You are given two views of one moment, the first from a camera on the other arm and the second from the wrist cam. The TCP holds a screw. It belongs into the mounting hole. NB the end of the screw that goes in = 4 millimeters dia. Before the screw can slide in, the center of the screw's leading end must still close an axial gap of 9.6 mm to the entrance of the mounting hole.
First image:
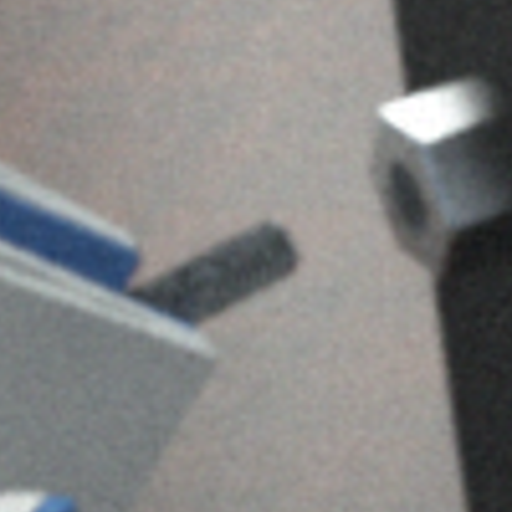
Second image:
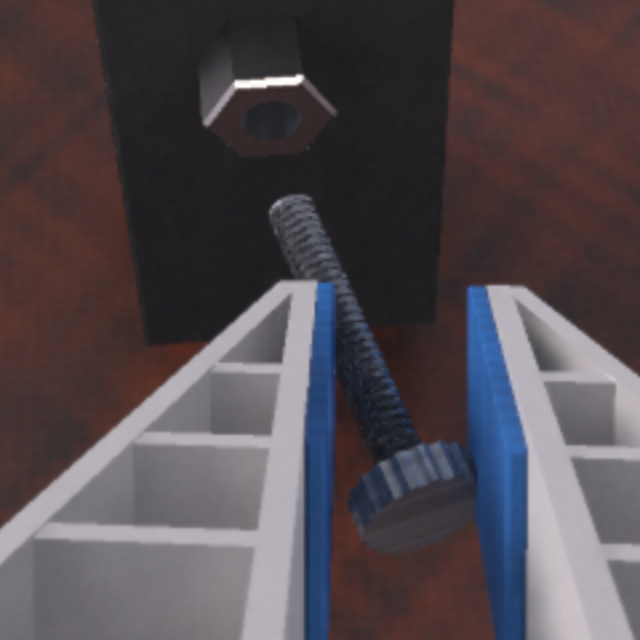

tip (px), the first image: [280, 245]
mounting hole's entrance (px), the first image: [407, 198]
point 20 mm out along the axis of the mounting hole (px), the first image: [127, 302]
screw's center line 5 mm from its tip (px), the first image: [219, 278]
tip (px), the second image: [290, 208]
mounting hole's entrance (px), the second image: [270, 121]
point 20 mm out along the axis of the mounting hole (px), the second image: [294, 321]
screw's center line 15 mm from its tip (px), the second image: [357, 361]
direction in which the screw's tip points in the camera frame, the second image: [-0.30, -0.64, 0.71]
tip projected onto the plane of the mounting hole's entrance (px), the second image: [279, 117]
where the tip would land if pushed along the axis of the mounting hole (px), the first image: [412, 196]

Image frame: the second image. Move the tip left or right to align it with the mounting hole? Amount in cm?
0.08 cm left

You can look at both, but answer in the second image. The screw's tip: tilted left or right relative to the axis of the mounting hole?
left

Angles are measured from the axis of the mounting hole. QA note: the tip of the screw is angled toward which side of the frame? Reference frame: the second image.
Left

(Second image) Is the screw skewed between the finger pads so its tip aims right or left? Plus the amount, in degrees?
21° left

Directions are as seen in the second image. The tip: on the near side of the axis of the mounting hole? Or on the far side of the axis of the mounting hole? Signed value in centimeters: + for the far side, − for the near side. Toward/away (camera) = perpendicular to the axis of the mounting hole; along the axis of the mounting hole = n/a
-0.04
